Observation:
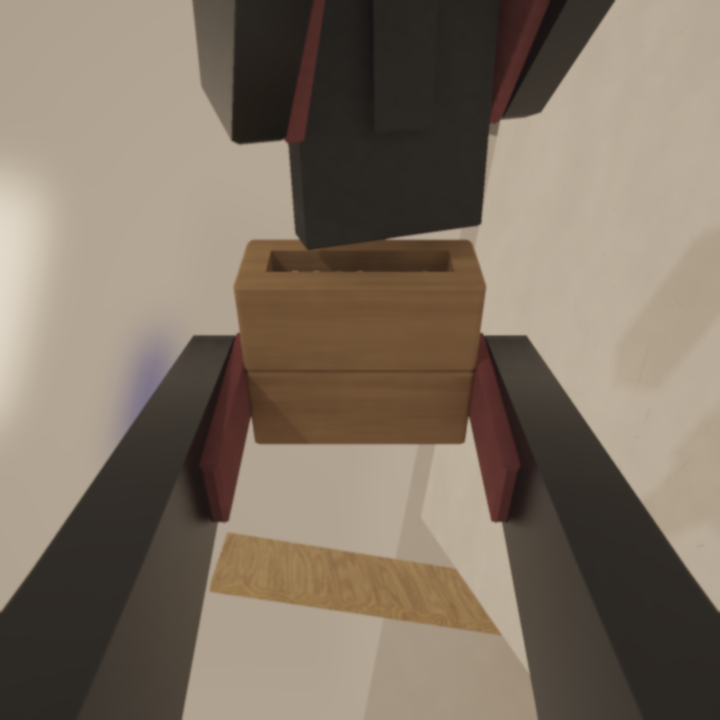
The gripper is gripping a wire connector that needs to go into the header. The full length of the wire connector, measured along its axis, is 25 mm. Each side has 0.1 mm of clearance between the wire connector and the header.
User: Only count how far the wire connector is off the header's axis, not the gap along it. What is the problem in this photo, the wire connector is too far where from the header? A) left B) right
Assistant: B
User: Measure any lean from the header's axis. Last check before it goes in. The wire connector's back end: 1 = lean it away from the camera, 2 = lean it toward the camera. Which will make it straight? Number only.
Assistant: 2
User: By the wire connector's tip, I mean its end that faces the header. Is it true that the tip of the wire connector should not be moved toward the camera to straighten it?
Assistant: Yes
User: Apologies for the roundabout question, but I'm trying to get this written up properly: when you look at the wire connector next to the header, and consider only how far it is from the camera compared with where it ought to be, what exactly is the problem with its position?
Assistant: It's too far from the camera
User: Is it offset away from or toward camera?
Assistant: Away
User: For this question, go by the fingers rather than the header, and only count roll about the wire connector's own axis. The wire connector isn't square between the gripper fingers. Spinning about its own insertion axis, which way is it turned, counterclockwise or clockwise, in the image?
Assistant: clockwise
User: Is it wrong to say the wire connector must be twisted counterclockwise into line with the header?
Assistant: Yes
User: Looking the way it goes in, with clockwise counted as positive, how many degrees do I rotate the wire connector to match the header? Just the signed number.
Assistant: +19
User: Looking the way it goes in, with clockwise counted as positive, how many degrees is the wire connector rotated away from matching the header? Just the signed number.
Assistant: -19
